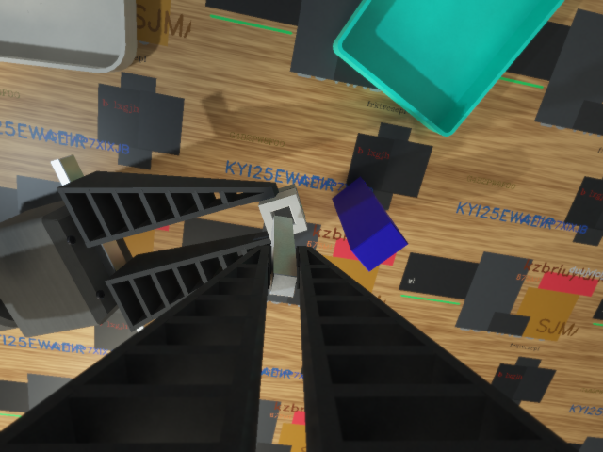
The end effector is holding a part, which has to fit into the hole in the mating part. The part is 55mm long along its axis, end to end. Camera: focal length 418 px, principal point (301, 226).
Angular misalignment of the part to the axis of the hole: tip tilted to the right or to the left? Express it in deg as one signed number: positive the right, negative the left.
-1

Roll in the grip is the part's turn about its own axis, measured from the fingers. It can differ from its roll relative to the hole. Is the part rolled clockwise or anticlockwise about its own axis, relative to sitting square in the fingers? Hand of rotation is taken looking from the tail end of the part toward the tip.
Clockwise

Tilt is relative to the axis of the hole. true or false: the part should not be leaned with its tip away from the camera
false

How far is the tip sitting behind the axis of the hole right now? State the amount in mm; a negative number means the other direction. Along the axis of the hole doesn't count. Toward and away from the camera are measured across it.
0.0

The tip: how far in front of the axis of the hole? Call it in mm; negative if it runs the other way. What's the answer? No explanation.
0.0

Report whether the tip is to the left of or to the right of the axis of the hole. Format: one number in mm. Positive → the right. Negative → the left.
-0.6

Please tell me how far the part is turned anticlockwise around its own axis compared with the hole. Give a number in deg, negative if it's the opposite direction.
-27
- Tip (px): (281, 224)
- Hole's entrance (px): (283, 217)
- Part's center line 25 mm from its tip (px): (282, 248)
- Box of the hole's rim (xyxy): [271, 206, 295, 229]
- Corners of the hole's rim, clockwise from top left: (271, 212), (289, 206), (295, 223), (277, 229)
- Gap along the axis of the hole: 10.4 mm
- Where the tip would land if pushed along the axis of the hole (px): (281, 217)
